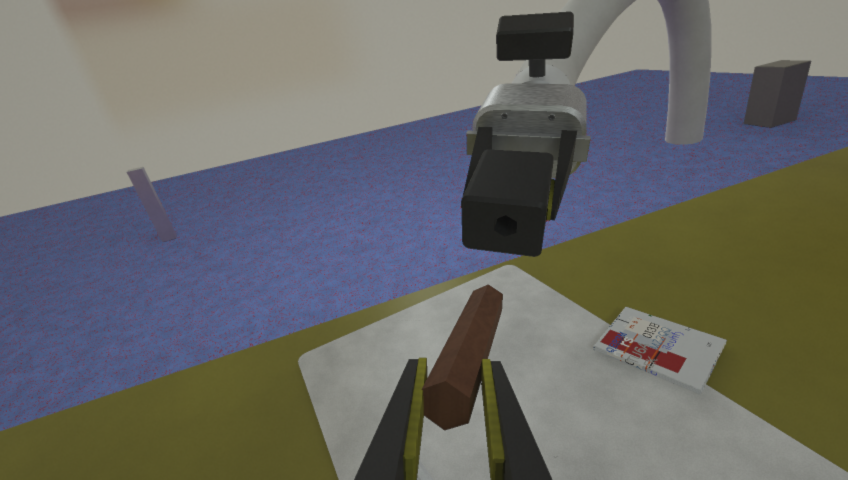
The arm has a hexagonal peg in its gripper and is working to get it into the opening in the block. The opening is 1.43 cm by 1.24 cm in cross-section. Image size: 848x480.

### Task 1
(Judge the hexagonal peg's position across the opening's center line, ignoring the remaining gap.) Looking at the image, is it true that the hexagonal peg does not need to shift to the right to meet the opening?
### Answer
Yes
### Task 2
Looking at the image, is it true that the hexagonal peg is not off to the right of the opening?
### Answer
No
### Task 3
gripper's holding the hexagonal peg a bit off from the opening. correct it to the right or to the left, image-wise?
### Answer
to the left
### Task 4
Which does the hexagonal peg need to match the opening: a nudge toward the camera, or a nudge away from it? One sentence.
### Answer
It needs a nudge away from the camera.
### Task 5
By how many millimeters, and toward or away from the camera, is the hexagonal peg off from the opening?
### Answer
10 mm toward the camera.
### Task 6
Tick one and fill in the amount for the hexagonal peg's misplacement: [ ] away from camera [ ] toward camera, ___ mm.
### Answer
Toward camera, 10 mm
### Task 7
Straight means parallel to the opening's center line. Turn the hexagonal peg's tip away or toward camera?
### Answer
toward
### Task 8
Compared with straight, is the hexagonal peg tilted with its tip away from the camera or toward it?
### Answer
It's tilted with its tip away from the camera.
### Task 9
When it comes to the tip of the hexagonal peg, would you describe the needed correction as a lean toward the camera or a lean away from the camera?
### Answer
Toward
